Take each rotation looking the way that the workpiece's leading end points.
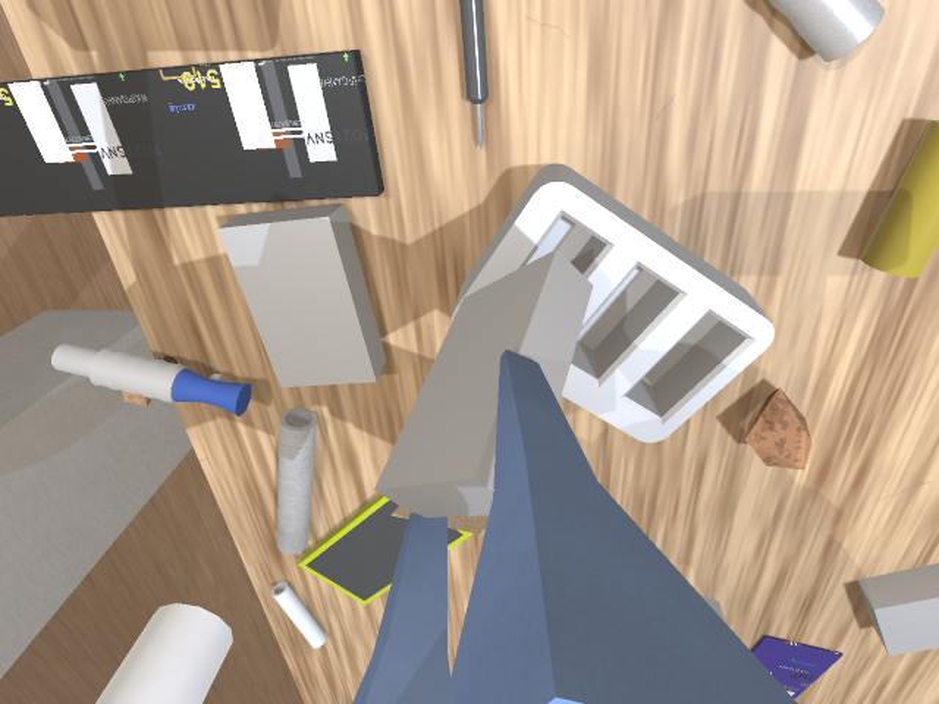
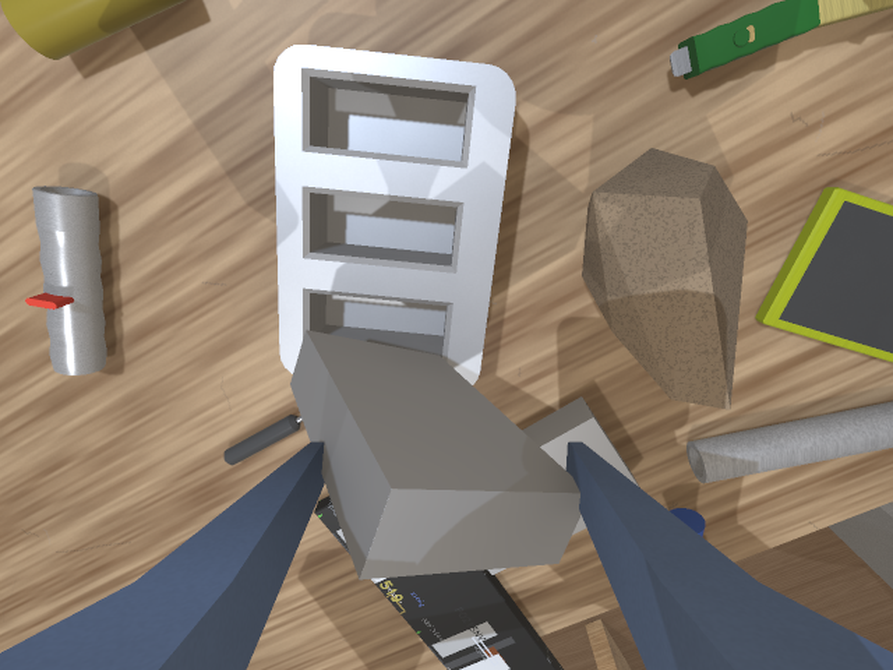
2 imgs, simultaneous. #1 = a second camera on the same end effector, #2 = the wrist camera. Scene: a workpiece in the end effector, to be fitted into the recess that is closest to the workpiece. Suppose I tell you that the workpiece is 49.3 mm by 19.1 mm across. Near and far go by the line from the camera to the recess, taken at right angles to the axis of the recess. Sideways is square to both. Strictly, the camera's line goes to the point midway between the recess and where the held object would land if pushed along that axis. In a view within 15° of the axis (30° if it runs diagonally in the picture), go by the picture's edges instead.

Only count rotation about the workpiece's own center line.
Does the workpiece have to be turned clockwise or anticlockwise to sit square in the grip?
anticlockwise

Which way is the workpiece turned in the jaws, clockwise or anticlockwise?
clockwise
